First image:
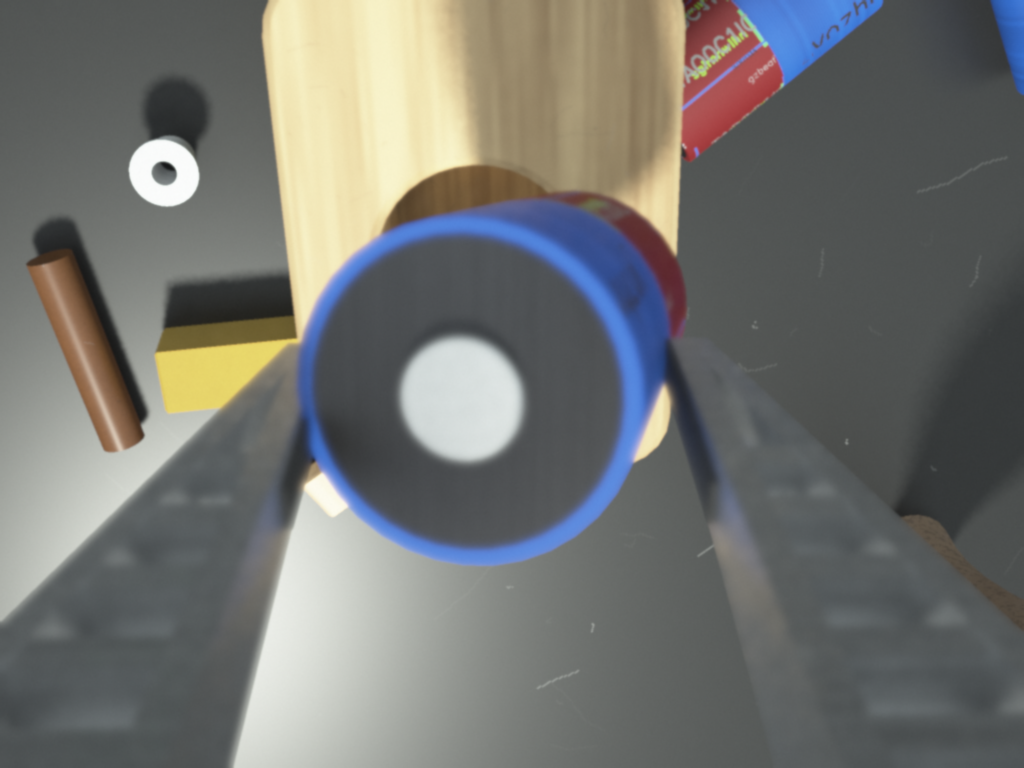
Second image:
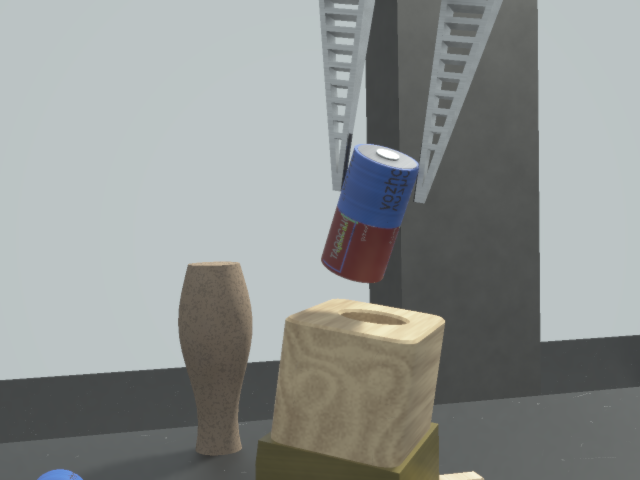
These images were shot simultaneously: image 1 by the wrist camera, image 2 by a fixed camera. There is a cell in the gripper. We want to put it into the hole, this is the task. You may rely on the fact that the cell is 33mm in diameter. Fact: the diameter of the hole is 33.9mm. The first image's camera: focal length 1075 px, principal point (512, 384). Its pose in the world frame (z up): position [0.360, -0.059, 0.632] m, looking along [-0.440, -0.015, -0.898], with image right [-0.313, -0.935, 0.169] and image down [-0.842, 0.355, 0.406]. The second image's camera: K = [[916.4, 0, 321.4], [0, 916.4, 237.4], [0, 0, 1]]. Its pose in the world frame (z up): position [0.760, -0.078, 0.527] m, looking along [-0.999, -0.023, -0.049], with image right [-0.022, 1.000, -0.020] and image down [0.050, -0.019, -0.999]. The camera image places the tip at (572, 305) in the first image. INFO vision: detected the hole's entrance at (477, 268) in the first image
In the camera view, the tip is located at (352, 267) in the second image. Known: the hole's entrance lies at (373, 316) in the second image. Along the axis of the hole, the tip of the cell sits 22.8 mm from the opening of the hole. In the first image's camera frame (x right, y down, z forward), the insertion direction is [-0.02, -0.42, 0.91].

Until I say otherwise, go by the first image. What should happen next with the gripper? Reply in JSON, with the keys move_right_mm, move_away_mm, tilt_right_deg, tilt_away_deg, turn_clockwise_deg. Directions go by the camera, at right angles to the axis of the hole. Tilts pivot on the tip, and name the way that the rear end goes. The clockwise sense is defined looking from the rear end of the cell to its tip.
{"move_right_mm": -14.3, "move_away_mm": 0.8, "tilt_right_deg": 13, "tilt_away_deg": 13, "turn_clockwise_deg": 0}
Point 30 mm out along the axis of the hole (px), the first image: (474, 336)
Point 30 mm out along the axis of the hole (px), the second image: (381, 258)
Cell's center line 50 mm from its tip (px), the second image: (380, 177)
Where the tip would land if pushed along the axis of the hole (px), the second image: (346, 312)
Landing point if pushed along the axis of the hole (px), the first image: (563, 257)
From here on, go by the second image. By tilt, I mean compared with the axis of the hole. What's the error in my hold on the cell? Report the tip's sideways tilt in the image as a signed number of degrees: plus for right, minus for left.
-9.5°
